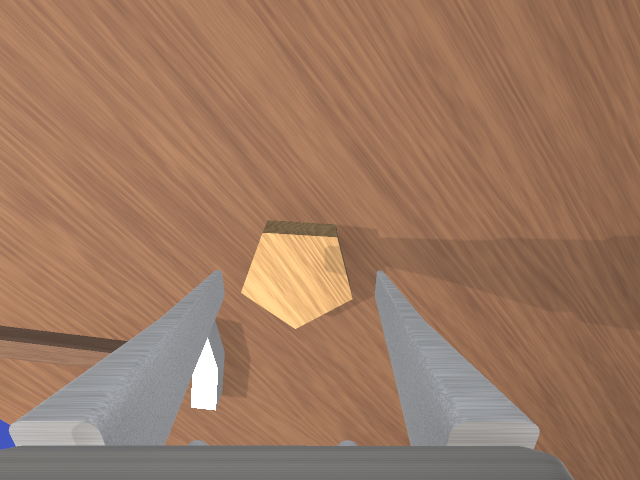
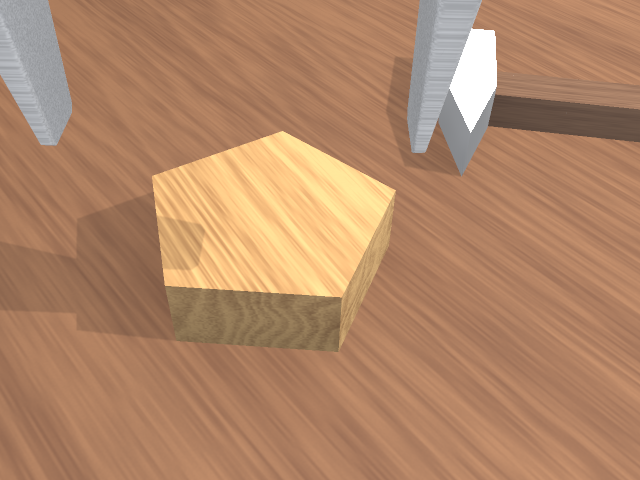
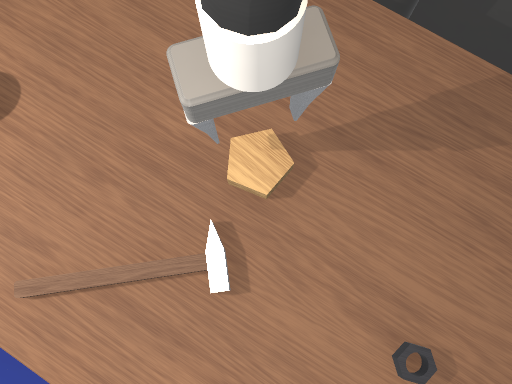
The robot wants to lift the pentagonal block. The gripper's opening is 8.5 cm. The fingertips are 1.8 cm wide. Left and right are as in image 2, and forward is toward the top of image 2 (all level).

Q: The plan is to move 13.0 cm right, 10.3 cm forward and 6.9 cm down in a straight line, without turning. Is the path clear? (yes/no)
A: no
